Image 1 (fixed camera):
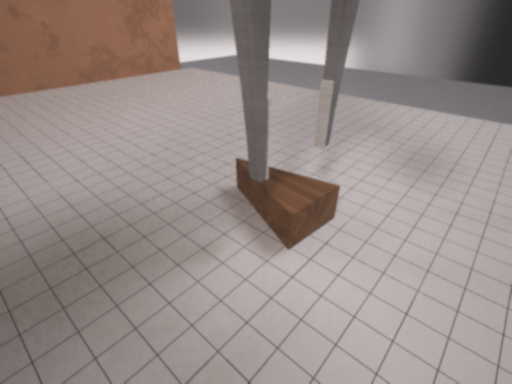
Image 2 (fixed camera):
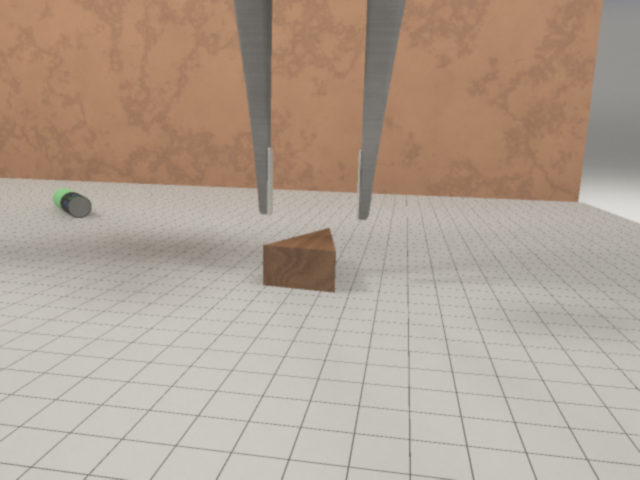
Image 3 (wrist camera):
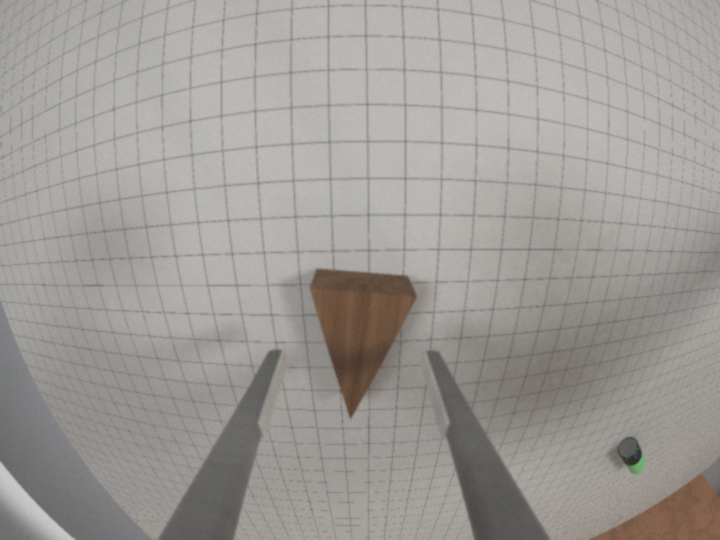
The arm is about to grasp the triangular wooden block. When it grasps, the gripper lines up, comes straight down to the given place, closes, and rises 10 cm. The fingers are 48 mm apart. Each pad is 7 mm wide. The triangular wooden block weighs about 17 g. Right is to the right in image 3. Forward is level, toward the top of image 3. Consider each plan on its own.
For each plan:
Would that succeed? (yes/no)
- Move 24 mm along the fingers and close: yes
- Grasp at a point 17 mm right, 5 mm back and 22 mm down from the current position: no
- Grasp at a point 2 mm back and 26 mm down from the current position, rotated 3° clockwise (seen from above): yes
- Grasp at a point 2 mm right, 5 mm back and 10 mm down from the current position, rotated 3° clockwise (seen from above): no
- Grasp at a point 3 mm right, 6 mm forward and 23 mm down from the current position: yes
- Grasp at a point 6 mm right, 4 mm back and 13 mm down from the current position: no
